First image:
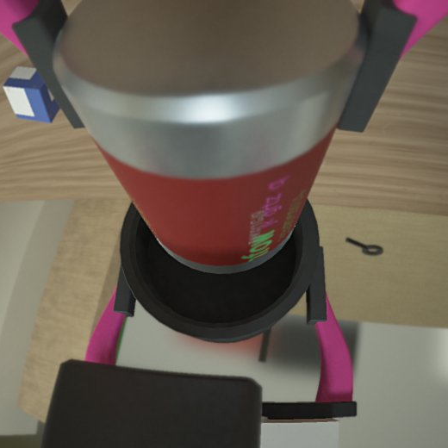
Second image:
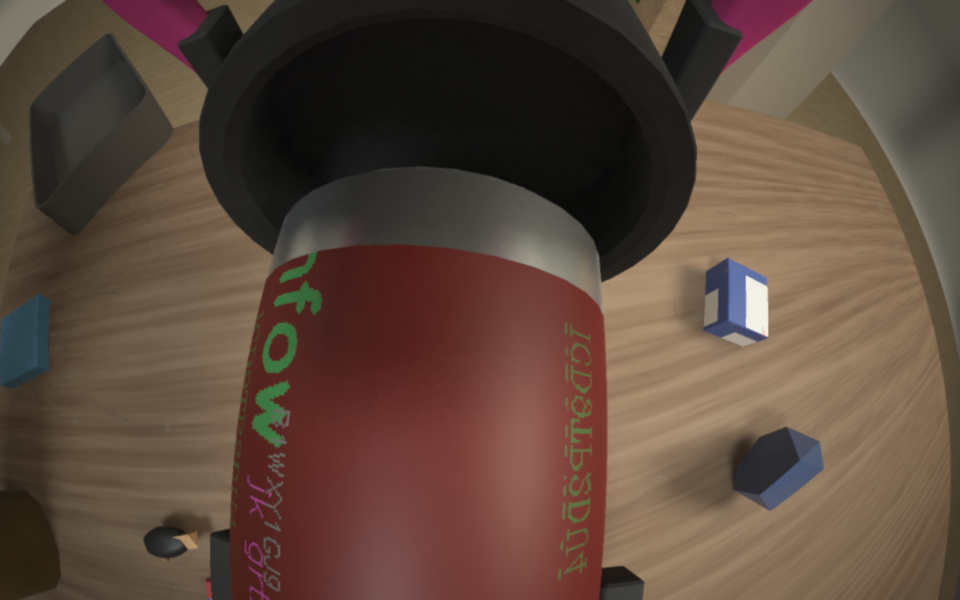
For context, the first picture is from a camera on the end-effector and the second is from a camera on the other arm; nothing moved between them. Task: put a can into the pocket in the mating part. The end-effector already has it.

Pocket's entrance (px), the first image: [217, 235]
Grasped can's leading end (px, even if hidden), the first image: [223, 202]
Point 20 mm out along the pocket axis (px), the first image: [212, 211]
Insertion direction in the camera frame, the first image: [0.03, 0.28, 0.96]
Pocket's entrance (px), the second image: [439, 218]
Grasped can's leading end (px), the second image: [438, 263]
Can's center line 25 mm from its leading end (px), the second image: [424, 411]
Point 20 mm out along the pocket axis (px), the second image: [427, 355]
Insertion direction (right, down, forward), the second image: [0.04, -0.93, 0.37]
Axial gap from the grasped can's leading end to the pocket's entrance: 0.9 mm
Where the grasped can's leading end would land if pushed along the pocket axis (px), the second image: [438, 258]
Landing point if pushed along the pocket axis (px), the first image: [223, 203]
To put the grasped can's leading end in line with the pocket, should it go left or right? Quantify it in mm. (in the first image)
3.8 mm left
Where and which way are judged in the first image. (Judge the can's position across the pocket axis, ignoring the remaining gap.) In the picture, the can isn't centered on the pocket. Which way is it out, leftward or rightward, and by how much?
Rightward, 3.8 mm
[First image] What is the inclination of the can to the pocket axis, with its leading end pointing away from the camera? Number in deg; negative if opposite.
0
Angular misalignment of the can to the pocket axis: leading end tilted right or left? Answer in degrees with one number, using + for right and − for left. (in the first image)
-1
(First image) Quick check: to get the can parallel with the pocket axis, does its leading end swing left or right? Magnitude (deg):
1° right
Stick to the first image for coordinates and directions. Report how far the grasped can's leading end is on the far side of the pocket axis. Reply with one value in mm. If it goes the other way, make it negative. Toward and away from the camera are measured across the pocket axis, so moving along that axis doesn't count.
+11.8
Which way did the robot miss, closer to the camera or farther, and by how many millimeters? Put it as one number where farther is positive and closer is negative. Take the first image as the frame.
+11.8 mm
